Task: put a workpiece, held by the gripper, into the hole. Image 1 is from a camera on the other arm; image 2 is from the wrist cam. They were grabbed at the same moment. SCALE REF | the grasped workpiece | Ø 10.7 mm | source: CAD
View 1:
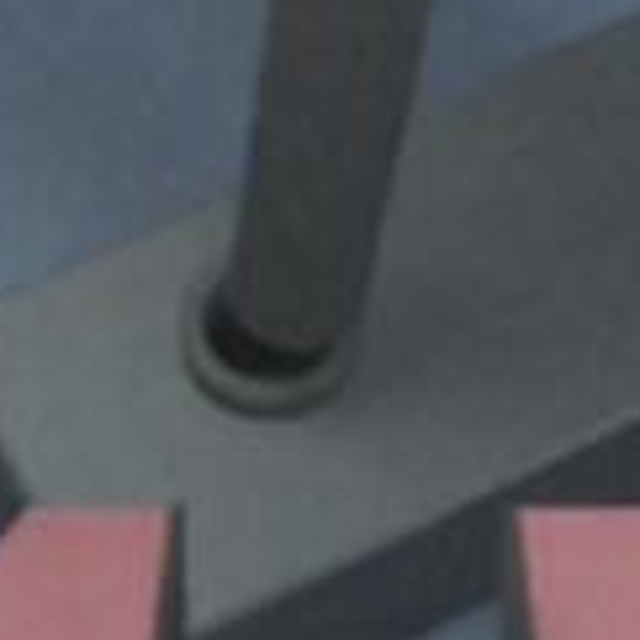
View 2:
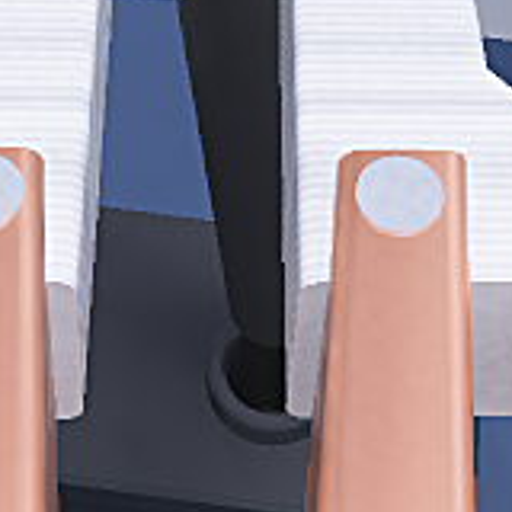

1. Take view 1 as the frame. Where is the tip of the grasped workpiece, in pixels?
(296, 291)

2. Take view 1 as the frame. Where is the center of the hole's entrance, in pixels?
(271, 318)

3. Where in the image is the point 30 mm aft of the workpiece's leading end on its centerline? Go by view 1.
(342, 47)

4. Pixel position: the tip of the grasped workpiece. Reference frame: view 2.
(277, 300)

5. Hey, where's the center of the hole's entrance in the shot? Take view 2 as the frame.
(274, 365)

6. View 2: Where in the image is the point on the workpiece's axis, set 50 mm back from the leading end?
(241, 25)

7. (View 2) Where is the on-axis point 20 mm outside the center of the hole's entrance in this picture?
(283, 269)

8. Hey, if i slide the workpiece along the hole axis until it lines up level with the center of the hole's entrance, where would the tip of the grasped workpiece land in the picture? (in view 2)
(274, 341)

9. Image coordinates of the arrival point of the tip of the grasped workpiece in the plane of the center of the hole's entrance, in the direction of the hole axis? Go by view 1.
(292, 343)

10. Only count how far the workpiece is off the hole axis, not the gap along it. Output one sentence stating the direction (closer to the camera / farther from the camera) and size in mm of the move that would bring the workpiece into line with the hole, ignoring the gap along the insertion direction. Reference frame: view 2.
Move it 2.8 mm closer to the camera.

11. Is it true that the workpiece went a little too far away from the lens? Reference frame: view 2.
Yes

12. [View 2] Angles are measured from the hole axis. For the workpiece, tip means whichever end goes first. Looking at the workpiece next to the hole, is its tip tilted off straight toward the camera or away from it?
Its tip is tilted off away from the camera.

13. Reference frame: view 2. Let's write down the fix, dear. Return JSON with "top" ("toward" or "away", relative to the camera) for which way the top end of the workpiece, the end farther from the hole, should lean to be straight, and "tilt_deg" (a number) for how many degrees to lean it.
{"top": "away", "tilt_deg": 2.3}
